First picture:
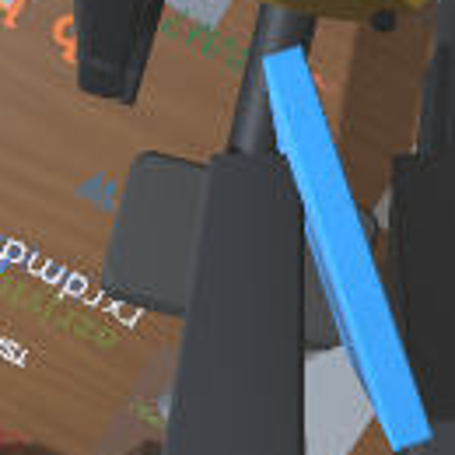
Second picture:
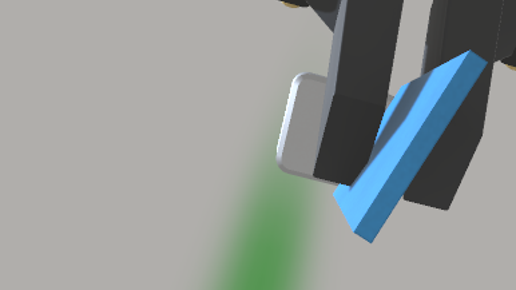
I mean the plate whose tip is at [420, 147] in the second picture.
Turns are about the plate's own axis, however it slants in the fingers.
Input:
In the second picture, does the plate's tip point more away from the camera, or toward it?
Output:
toward
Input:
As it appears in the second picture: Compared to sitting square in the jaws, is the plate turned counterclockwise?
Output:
no
